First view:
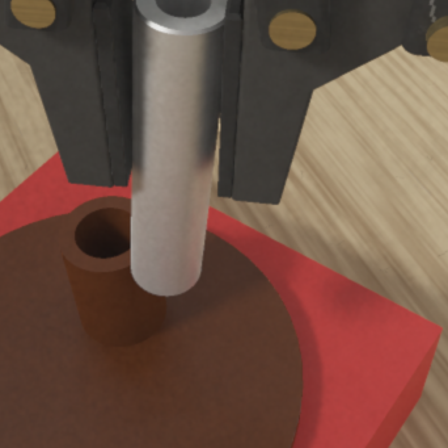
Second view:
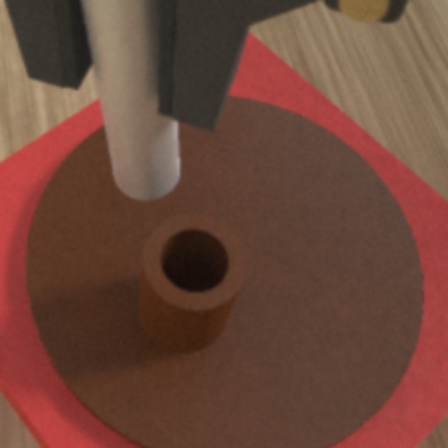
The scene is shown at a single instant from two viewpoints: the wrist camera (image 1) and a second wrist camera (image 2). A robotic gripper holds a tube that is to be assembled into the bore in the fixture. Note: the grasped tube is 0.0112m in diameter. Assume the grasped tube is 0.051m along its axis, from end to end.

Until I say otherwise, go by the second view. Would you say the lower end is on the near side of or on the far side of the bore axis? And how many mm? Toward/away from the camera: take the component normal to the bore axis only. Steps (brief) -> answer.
The second view: lower end at (146, 172), bore at (194, 260)
The first view: lower end at (166, 266), bore at (107, 232)
Let g be the gap along the axis, d the offset away from the second view's camera, and s the offset to the right in the second view
s ≈ -10.2 mm
In the second view it looks 12.4 mm out along the axis: 0.4 g + 0.91 d + 0.09 s = 12.4
In the first view it looks -7.2 mm out along the axis: 0.65 g - 0.75 d + 0.12 s = -7.2
Solving: g = 5.1 mm, d = 12.4 mm
Answer: 12.4 mm to the far side

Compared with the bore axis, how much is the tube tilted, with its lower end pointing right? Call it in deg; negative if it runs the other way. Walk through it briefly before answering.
Lower end at (146, 172)
30 mm back along its center line: (132, 54)
If it were straight, that would be at (156, 64)
The difference has a component of 25.1 px left
At about 7.24 px/mm, that's 25.1 / 7.24 = 3.5 mm
Its tail end leans asin(3.5 / 30) = 7° that way, so its lower end points right
Answer: 7

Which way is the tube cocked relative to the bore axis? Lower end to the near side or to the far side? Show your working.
If it were straight, the tube would be seen about 30° from end-on
It's seen about 33° from end-on
Its tail end leans 33 - 30 = 3° to the far side, so its lower end points to the near side
Answer: Near side

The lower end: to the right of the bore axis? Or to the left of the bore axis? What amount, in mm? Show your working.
Lower end at (146, 172), bore at (194, 260)
Gap along the axis ≈ 5.0 mm
Pushed straight in, it lands at (145, 186)
Its miss has a component of 59.8 px left
Scale that way ≈ 5.87 px/mm
Offset = 59.8 / 5.87 = 10.2 mm
Answer: 10.2 mm left
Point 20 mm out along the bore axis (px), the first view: (89, 150)
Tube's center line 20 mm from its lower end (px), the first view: (171, 184)
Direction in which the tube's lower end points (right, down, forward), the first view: [-0.04, 0.62, 0.78]
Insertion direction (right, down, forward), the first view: [0.07, 0.65, 0.76]
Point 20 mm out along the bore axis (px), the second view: (207, 205)
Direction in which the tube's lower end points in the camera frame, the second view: [0.09, 0.59, 0.80]
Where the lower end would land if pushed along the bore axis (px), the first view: (168, 285)

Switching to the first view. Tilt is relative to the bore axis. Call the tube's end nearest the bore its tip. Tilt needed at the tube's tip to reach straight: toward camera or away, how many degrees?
Toward, 3°
